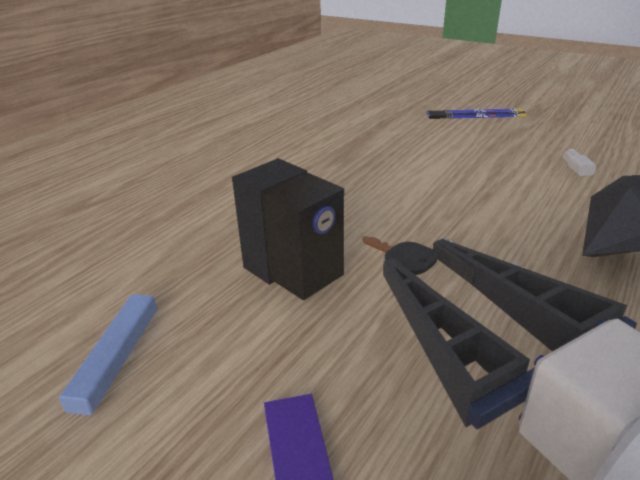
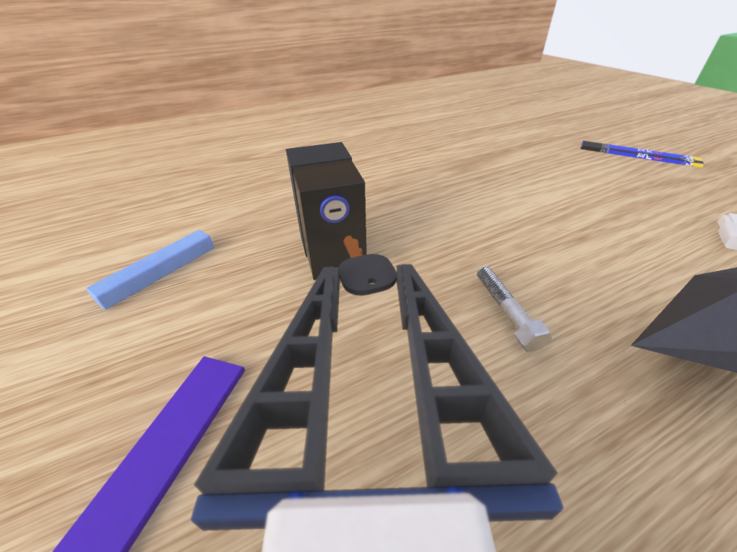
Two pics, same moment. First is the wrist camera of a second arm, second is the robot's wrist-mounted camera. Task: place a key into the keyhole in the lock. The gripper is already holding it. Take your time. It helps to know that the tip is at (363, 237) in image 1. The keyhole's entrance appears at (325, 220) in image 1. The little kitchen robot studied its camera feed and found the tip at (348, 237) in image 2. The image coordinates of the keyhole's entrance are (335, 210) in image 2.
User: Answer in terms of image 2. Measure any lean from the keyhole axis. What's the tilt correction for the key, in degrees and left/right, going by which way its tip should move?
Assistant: 2° right
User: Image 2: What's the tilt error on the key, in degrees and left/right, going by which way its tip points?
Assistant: 2° left
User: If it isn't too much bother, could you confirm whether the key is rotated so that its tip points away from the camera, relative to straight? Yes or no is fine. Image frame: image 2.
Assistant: Yes
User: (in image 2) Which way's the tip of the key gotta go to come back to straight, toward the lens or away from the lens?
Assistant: Toward
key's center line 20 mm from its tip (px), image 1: (392, 249)
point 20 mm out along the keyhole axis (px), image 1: (350, 233)
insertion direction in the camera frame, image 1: [-0.70, -0.38, 0.60]
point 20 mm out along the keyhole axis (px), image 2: (343, 228)
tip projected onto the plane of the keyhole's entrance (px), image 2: (336, 209)
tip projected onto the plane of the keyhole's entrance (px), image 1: (326, 219)
